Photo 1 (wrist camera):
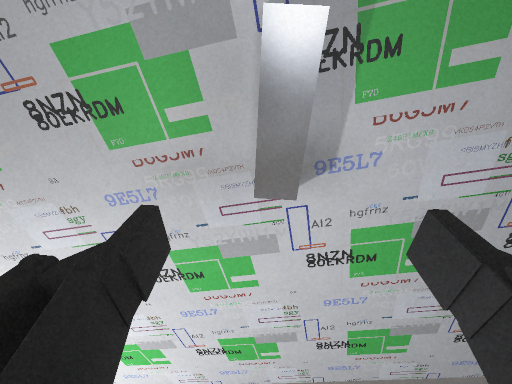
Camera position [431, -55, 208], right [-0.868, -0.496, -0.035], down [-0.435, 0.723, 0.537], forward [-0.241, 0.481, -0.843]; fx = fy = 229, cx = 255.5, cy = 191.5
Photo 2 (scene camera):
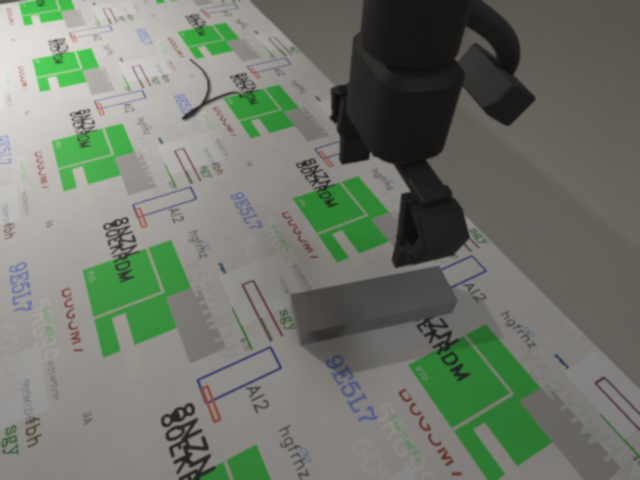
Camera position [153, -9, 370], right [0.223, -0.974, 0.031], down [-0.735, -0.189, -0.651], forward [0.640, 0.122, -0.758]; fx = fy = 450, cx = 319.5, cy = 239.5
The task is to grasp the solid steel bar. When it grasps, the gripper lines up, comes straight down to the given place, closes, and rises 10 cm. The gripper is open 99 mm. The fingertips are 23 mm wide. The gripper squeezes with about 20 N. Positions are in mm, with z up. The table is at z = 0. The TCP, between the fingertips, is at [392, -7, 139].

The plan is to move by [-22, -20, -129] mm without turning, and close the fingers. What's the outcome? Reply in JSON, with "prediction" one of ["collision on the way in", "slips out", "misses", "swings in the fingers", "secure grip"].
{"prediction": "secure grip"}

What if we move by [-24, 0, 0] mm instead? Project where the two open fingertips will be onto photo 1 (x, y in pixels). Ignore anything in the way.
[219, 250] and [456, 255]

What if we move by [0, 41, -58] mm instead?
[177, 211] and [319, 213]
